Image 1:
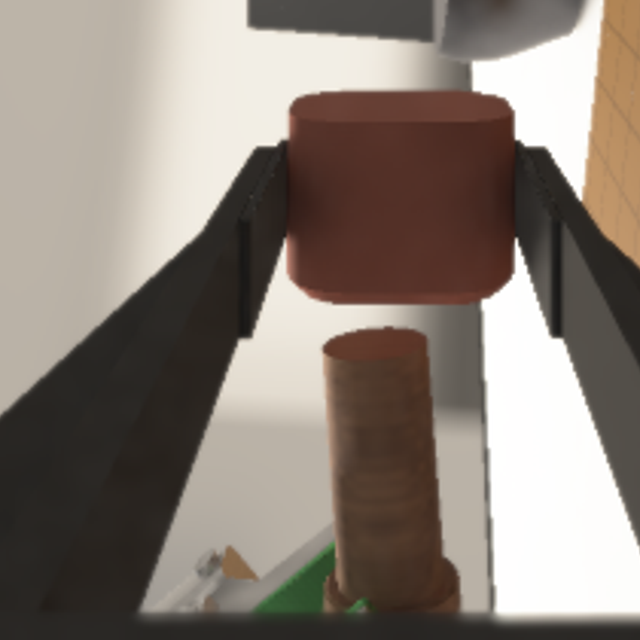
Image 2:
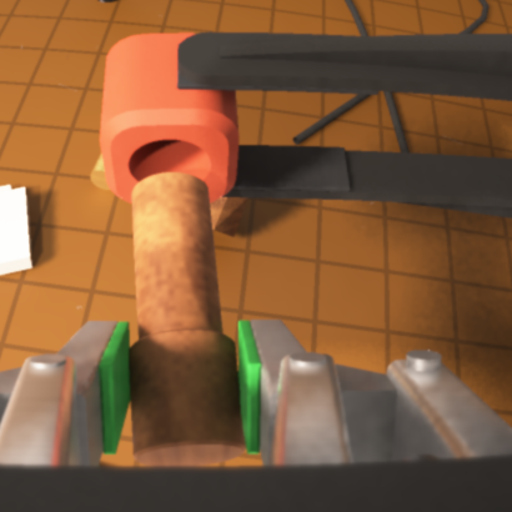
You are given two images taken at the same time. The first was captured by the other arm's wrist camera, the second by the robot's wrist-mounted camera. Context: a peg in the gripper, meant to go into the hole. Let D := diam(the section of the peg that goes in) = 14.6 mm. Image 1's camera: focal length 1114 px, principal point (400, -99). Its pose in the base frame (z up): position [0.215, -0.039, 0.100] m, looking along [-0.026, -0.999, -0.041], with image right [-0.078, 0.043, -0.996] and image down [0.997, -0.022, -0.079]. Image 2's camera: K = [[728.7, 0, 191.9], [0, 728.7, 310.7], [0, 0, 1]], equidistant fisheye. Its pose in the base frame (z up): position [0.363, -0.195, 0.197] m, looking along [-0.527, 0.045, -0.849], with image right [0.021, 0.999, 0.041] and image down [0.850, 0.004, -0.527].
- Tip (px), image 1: (374, 343)
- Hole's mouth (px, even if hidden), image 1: (395, 276)
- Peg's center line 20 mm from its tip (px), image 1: (385, 494)
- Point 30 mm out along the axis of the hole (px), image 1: (395, 496)
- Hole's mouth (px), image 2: (169, 166)
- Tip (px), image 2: (170, 193)
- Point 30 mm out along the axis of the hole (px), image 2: (169, 298)
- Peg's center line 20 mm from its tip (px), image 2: (177, 289)
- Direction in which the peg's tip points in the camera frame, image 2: [-0.08, -0.92, 0.39]
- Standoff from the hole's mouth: 9.0 mm
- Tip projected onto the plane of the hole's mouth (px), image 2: (170, 157)
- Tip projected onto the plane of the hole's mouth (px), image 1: (374, 277)
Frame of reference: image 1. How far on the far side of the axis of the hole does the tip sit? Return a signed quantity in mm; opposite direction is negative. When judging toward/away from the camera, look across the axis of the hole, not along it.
-0.2
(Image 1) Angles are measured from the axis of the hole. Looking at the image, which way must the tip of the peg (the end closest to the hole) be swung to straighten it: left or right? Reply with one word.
right
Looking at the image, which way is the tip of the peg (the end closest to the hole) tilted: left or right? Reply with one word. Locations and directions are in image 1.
left
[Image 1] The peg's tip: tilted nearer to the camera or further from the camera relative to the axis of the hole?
Further
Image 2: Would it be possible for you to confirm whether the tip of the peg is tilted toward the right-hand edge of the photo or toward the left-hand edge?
It is tilted toward the left-hand edge.
